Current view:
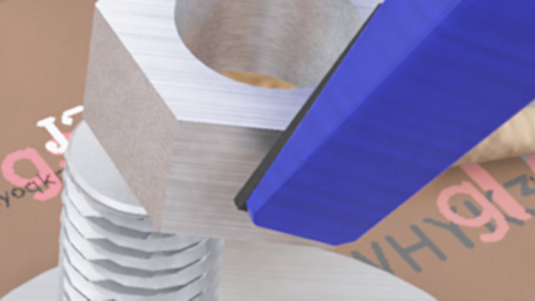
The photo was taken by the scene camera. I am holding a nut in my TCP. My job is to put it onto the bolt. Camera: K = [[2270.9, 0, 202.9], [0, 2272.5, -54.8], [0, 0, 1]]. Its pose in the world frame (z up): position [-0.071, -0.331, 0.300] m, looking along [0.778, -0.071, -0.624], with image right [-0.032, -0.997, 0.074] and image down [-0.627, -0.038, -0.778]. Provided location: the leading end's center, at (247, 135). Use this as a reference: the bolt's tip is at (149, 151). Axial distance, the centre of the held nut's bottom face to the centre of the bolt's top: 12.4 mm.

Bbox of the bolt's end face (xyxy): [71, 98, 226, 207]
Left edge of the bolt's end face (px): (71, 144)
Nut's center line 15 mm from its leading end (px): (263, 53)
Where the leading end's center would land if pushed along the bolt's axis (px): (239, 201)
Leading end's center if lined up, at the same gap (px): (154, 86)
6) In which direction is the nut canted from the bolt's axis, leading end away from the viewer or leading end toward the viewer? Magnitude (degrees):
1° away
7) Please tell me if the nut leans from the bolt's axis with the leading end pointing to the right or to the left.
Left
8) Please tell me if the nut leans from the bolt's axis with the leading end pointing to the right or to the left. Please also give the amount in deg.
3° left
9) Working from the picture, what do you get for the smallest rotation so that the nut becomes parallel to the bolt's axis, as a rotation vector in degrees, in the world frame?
[-3, 2, 0]
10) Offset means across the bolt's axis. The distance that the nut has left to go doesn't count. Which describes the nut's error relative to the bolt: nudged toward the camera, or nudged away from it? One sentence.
It's nudged toward the camera.
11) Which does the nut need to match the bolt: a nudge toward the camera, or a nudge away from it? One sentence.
It needs a nudge away from the camera.
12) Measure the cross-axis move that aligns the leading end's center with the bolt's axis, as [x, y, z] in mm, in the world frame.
[9.1, 12.3, 0.0]
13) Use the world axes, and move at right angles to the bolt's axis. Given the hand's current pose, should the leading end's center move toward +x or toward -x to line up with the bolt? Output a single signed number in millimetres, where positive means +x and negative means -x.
9.1
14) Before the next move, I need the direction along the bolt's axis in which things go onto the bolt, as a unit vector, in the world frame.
[0.00, 0.00, -1.00]
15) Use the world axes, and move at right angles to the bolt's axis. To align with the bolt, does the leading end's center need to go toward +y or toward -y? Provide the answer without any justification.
+y
